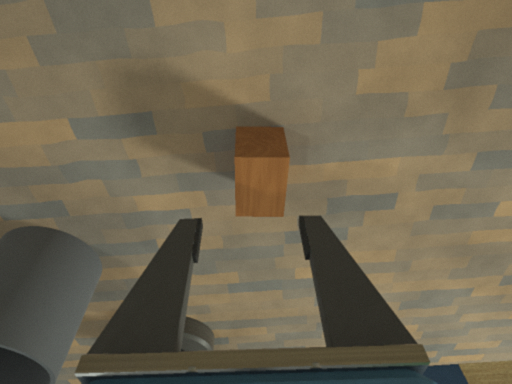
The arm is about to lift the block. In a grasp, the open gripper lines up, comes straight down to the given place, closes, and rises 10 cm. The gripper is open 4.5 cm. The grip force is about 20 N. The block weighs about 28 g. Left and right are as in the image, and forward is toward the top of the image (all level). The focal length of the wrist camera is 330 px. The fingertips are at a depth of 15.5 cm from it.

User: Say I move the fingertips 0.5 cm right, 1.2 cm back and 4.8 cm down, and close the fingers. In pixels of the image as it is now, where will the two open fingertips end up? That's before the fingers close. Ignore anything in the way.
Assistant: (221, 181) and (295, 180)

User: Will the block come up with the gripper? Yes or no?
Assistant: Yes

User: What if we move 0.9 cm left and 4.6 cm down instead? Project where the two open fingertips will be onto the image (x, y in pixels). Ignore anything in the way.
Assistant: (194, 167) and (272, 166)

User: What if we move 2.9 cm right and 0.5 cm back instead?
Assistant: (264, 228) and (357, 226)

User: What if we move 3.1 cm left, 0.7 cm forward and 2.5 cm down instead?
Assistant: (144, 179) and (232, 177)

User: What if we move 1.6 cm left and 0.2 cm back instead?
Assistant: (170, 226) and (265, 223)
